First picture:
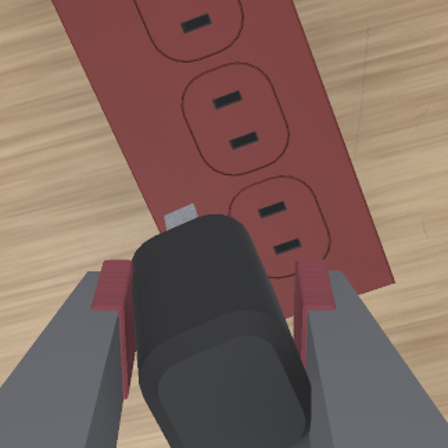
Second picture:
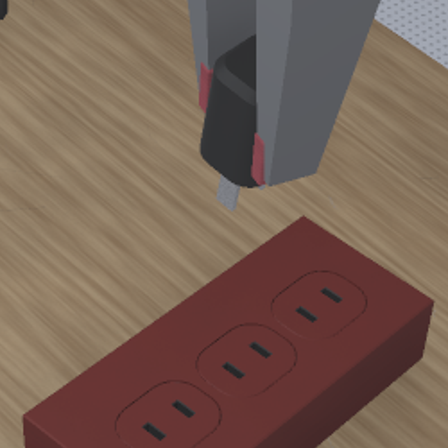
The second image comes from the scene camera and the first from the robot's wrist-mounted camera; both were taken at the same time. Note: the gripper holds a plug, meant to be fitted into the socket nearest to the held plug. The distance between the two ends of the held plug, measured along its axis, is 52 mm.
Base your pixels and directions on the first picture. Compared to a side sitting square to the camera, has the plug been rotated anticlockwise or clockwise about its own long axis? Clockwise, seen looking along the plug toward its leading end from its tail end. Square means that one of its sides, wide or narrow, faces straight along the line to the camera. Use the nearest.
anticlockwise

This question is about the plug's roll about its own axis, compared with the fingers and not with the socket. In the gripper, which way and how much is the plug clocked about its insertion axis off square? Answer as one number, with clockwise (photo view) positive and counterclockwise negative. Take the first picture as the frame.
-22°

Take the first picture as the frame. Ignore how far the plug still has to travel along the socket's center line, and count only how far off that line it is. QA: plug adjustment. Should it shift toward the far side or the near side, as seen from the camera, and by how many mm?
Near side, 1 mm

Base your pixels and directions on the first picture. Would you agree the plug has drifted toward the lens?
No

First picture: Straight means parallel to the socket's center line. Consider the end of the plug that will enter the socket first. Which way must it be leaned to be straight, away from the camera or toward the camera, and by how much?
Toward the camera, 2°

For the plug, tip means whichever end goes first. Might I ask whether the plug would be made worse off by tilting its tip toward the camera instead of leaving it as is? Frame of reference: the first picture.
No

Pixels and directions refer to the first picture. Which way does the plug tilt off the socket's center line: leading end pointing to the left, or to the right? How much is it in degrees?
left, 9°

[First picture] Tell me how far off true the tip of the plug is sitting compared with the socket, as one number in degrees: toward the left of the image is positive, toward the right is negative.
9°
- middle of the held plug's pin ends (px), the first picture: (191, 237)
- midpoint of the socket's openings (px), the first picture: (235, 120)
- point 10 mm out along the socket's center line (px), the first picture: (236, 134)
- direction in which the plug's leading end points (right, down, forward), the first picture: [-0.15, -0.31, 0.94]
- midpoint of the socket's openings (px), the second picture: (247, 359)
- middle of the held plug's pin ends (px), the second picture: (240, 194)
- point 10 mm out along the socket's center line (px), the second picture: (248, 338)
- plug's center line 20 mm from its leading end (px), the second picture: (250, 146)
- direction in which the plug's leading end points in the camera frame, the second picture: [-0.19, 0.55, 0.81]
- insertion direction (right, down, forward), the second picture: [-0.09, 0.65, 0.75]
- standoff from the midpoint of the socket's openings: 62 mm
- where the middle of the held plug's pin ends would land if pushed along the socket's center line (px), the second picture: (229, 340)
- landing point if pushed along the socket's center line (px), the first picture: (199, 124)
